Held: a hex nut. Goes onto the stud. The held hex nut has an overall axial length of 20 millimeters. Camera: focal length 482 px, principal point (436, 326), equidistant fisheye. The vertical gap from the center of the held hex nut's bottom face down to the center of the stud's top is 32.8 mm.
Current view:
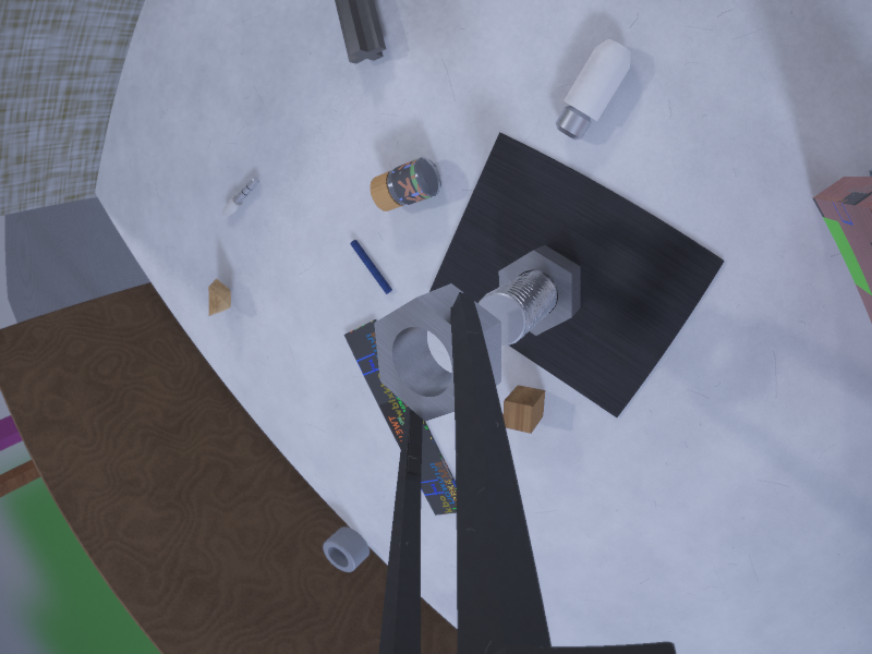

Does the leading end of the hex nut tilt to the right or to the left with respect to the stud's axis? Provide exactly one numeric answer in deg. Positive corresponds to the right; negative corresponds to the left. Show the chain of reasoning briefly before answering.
Leading end at (454, 343)
20 mm back along its center line: (421, 362)
If it were straight, that would be at (426, 362)
The difference has a component of 5.5 px to the left
At about 2.69 px/mm, that's 5.5 / 2.69 = 2.0 mm
Its tail end leans asin(2.0 / 20) = 6° that way, so its leading end points to the right
Answer: 6

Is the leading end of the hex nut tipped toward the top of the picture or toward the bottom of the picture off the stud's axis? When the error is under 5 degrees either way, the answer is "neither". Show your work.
Leading end at (454, 343)
20 mm back along its center line: (421, 362)
If it were straight, that would be at (426, 362)
The difference has a component of 1.3 px toward the bottom of the picture
At about 2.8 px/mm, that's 1.3 / 2.8 = 0.5 mm
Its tail end leans asin(0.5 / 20) = 1° that way, so its leading end points toward the top of the picture
Answer: neither

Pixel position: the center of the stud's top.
(499, 319)

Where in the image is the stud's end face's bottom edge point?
(497, 344)

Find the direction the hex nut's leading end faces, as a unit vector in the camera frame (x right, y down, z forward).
[0.57, -0.29, 0.77]

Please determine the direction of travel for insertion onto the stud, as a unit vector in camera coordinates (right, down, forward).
[0.49, -0.28, 0.83]

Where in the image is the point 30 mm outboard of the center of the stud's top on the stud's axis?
(468, 342)

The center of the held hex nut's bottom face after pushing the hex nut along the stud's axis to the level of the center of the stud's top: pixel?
(490, 318)

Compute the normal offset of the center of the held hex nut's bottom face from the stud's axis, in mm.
4.1 mm
